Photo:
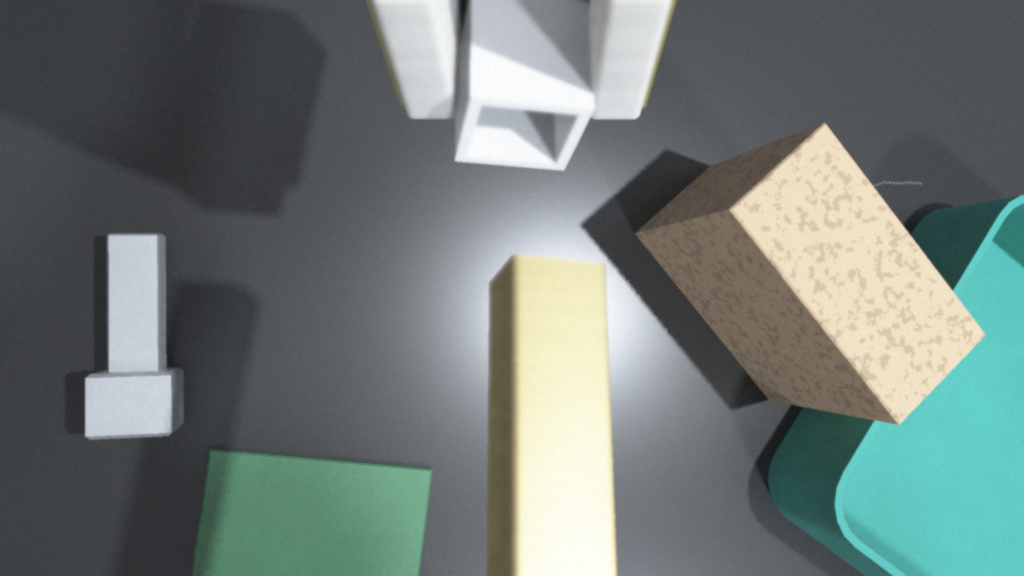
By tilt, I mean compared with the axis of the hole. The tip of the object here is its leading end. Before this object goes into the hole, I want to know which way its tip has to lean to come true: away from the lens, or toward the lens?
Away from the lens
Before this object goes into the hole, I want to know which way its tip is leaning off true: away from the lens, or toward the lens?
Toward the lens
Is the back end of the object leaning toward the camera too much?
No
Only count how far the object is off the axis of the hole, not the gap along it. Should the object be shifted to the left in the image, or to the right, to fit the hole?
It should be shifted to the left.
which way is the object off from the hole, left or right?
right
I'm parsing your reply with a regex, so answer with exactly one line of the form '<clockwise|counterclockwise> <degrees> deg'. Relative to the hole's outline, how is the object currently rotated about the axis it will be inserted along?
clockwise 5 deg
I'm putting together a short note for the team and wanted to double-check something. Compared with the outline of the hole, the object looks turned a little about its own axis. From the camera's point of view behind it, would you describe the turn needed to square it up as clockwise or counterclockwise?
Counterclockwise
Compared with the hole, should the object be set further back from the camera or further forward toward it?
Further forward
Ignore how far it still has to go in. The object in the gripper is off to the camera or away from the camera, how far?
Away from the camera, 2.4 mm.
